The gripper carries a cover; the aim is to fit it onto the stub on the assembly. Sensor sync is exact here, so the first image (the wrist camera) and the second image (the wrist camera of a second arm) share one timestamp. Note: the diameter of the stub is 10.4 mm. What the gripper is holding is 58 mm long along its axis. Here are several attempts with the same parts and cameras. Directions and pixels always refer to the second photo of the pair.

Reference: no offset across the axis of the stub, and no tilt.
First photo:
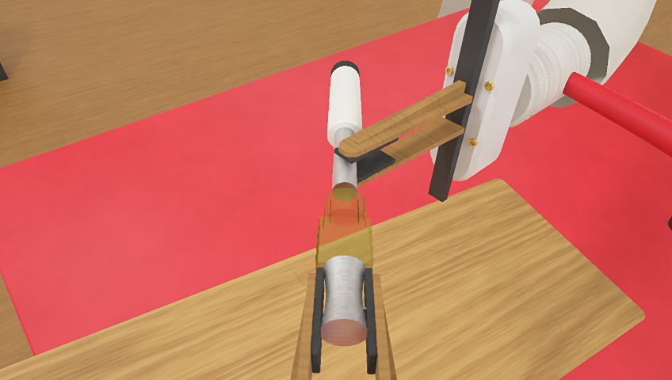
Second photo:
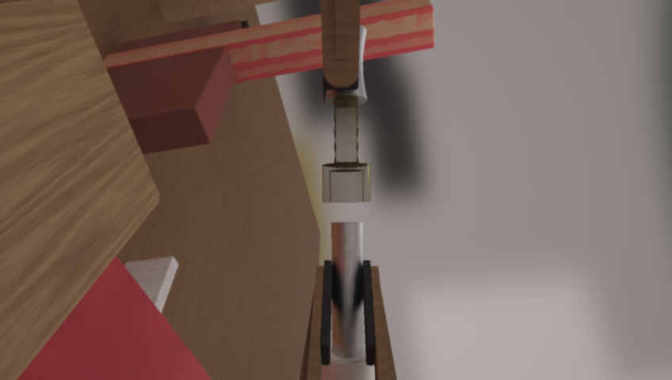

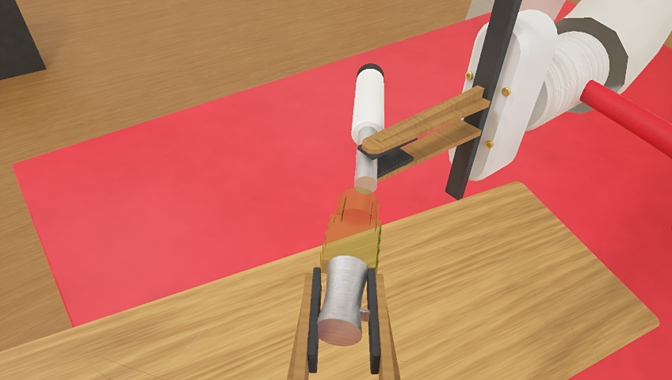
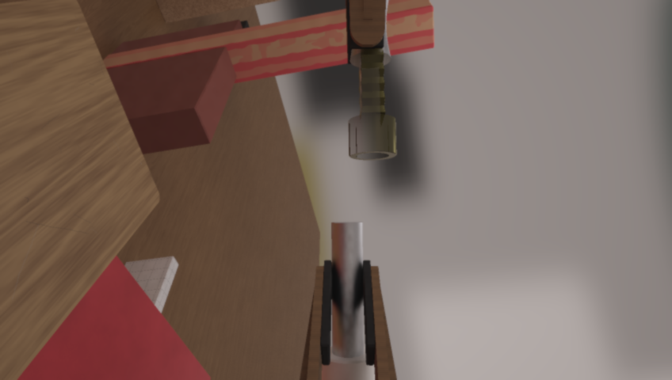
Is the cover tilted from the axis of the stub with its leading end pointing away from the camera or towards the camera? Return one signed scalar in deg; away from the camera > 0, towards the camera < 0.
-4
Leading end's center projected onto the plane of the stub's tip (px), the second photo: (373, 221)
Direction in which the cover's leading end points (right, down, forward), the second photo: [0.01, 0.99, -0.11]

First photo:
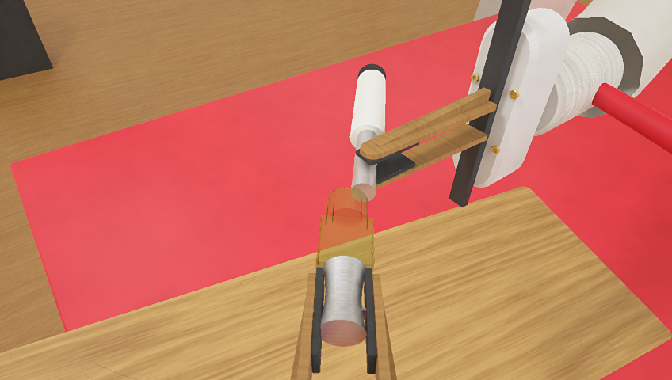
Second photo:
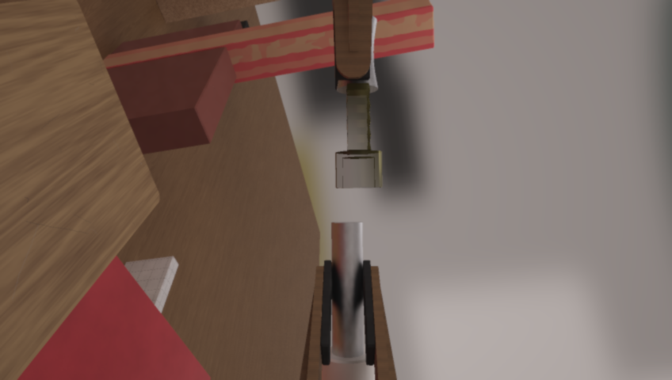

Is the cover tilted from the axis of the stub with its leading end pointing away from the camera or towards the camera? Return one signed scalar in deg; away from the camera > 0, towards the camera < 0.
3
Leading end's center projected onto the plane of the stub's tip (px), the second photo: (359, 221)
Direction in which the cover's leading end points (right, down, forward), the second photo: [0.02, 1.00, 0.00]

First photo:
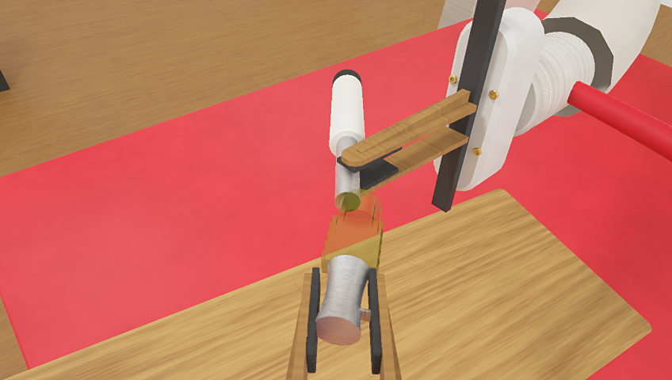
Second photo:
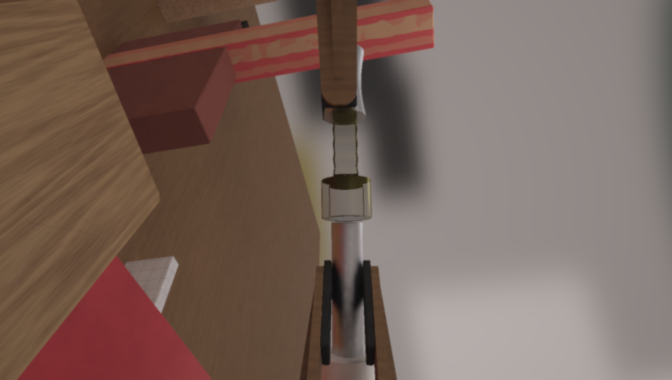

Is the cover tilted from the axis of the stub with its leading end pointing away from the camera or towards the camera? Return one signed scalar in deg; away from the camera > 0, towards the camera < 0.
-9
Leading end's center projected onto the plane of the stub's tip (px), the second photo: (346, 222)
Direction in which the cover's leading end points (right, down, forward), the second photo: [0.01, 0.98, -0.19]

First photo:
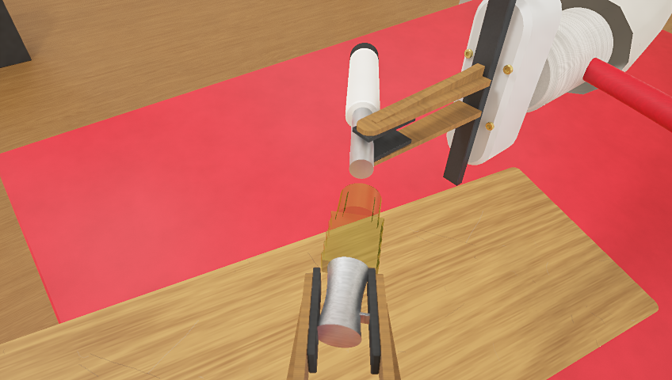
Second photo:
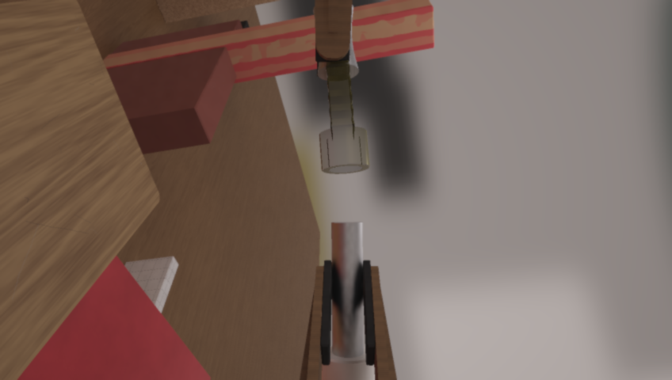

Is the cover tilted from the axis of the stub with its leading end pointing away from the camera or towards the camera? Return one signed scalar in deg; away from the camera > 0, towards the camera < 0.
-6
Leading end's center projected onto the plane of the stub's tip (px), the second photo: (346, 222)
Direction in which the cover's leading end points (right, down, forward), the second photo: [0.07, 0.99, -0.14]
